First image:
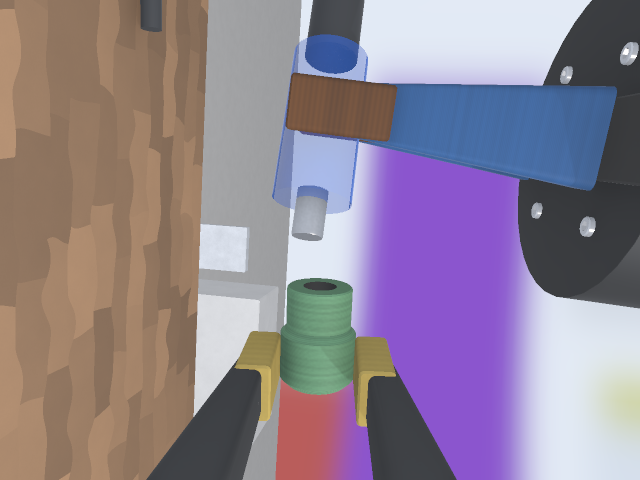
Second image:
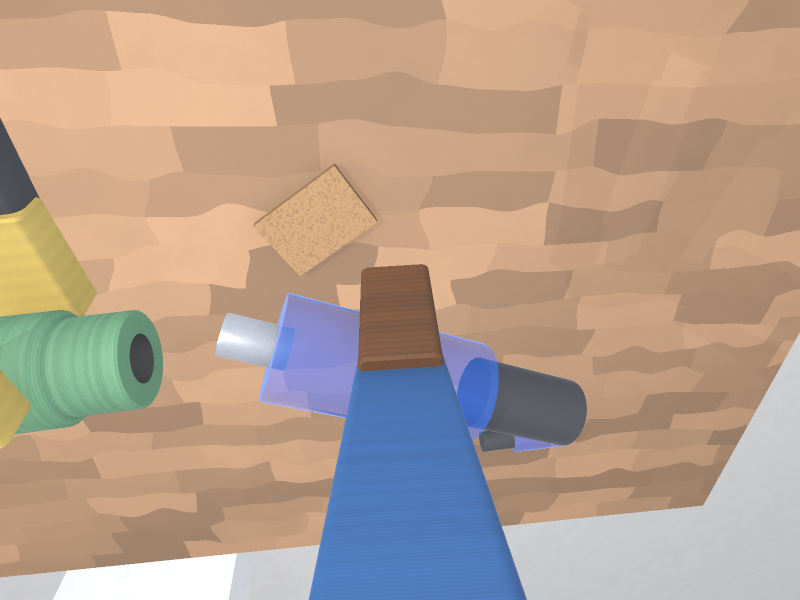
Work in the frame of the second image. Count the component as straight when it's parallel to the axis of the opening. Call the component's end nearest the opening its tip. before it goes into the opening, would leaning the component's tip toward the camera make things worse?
yes
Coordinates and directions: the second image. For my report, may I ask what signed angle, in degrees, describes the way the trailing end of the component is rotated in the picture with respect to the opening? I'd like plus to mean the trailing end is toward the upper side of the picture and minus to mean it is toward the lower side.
-20.8°
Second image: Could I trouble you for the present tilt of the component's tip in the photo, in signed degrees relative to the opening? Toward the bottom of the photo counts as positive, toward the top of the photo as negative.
-20.8°
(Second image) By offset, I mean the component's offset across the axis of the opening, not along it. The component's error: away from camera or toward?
Away from the camera.
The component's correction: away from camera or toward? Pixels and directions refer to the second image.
Toward the camera.
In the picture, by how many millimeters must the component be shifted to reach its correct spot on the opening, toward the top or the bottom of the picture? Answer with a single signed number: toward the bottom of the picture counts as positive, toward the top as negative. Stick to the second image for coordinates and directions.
+3 mm
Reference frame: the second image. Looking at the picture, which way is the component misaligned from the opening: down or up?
Up
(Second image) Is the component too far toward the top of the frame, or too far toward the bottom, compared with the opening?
Too far toward the top
